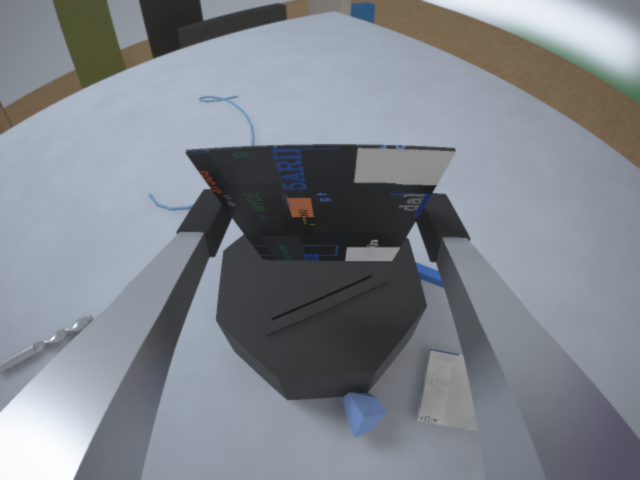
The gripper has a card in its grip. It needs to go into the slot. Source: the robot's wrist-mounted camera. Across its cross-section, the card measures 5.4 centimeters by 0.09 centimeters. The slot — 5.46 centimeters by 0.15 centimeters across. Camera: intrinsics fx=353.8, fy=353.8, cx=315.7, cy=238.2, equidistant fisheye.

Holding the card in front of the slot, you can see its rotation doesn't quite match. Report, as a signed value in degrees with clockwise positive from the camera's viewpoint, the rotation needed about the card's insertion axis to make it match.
-28 degrees

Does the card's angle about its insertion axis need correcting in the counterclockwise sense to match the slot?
Yes.

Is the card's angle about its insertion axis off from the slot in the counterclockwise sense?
No.

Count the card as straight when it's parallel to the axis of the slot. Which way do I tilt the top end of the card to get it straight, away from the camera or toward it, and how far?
Away from the camera, 22 degrees

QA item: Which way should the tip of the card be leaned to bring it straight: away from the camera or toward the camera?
The tip should be leaned 22° toward the camera.

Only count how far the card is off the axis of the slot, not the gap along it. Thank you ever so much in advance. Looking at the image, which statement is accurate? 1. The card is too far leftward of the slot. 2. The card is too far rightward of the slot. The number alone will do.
2

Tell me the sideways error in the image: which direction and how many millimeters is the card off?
Right, 2 mm

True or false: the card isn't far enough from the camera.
False

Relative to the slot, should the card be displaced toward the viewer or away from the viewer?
Toward the viewer
